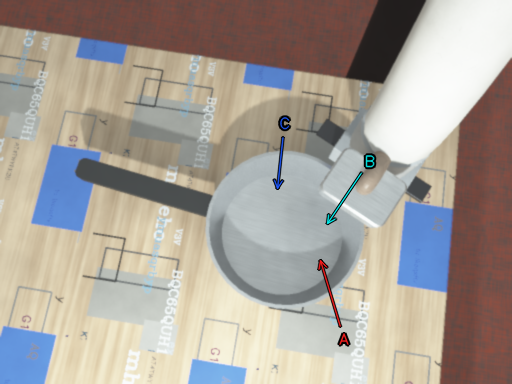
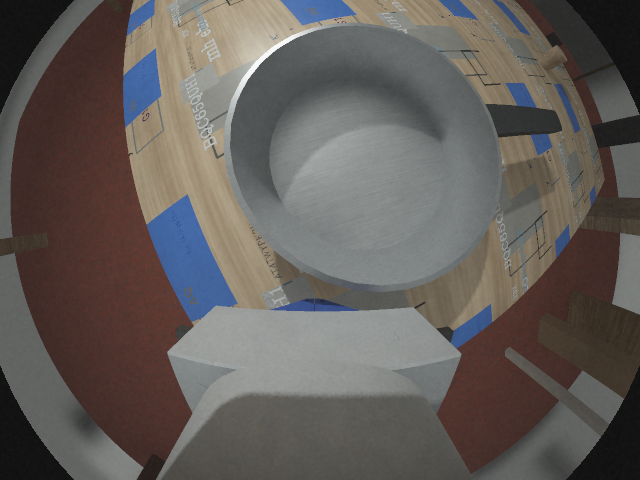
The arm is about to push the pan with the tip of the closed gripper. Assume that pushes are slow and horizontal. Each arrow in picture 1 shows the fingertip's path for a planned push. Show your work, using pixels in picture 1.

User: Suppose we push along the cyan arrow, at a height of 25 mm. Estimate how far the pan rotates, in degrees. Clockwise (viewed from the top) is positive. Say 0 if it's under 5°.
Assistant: Center of mass: (274, 228)
Path: (361, 172) to (327, 223)
Looking along the push, its line passes 43 mm left of the center of mass.
Pushing on the left turns it clockwise.
Answer: 11
